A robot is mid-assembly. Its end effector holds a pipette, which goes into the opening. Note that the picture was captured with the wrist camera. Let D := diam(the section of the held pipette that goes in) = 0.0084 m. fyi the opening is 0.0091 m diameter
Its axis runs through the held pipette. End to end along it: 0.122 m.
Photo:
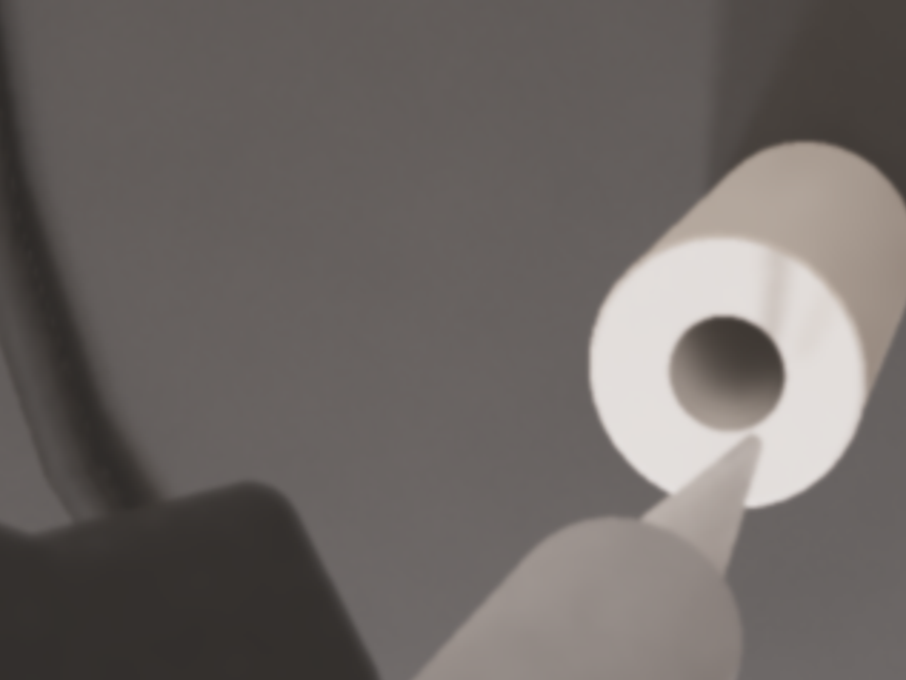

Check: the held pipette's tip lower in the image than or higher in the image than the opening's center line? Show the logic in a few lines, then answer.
Leading end at (752, 444), opening at (727, 374)
Gap along the axis ≈ 5.2 mm
Pushed straight in, it lands at (761, 428)
Its miss has a component of 54.7 px toward the bottom of the picture
Scale that way ≈ 12.99 px/mm
Offset = 54.7 / 12.99 = 4.2 mm
Answer: lower

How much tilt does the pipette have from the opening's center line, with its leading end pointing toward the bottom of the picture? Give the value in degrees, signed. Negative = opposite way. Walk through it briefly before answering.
Leading end at (752, 444)
50 mm back along its center line: (635, 615)
If it were straight, that would be at (636, 650)
The difference has a component of 34.2 px toward the top of the picture
At about 17.05 px/mm, that's 34.2 / 17.05 = 2.0 mm
Its tail end leans asin(2.0 / 50) = 2° that way, so its leading end points toward the bottom of the picture
Answer: 2

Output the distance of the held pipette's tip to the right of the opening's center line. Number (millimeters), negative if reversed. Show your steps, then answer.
Leading end at (752, 444), opening at (727, 374)
Gap along the axis ≈ 5.2 mm
Pushed straight in, it lands at (761, 428)
Its miss has a component of 32.0 px right
Scale that way ≈ 13.05 px/mm
Offset = 32.0 / 13.05 = 2.5 mm
Answer: 2.5

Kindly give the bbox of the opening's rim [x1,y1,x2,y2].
[667, 314, 786, 432]
